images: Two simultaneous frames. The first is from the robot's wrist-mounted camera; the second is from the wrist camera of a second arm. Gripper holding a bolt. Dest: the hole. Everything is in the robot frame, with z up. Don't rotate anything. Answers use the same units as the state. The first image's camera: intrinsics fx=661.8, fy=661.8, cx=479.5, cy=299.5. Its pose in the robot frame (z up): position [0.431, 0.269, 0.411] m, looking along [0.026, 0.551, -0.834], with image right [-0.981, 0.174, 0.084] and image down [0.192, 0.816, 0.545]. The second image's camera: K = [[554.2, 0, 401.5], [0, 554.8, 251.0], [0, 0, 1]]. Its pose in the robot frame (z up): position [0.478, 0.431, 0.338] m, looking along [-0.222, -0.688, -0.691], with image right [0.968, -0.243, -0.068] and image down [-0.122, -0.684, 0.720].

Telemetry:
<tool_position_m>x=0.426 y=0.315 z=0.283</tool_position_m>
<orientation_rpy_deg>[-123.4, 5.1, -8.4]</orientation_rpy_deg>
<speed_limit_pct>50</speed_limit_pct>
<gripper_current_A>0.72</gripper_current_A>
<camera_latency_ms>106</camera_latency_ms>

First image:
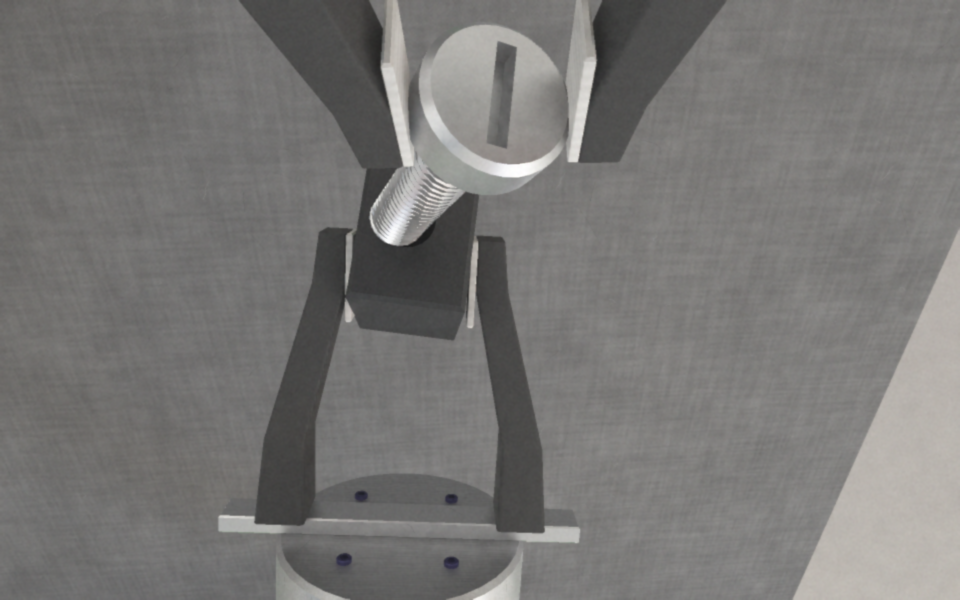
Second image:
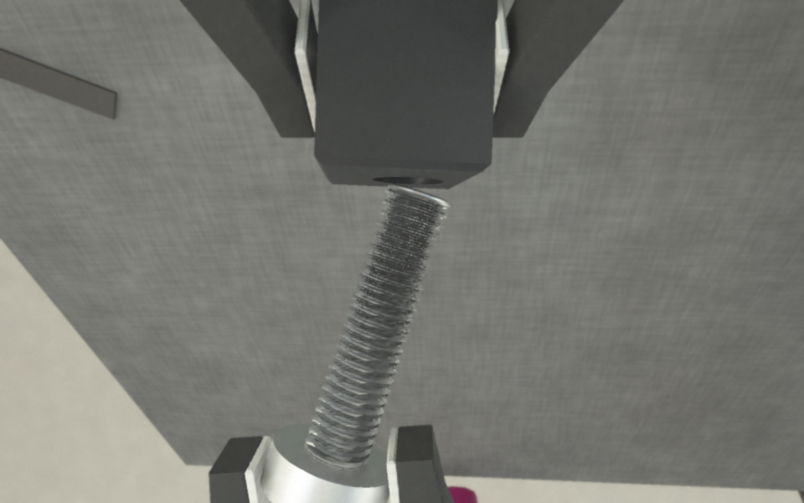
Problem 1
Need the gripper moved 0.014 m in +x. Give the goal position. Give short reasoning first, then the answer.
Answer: Now at x=0.426 y=0.315 z=0.283
Move by x=0.014 y=0.000 z=0.000
x: 0.426 + 0.014 = 0.440
y: 0.315 + 0.000 = 0.315
z: 0.283 + 0.000 = 0.283
Final answer: x=0.440 y=0.315 z=0.283
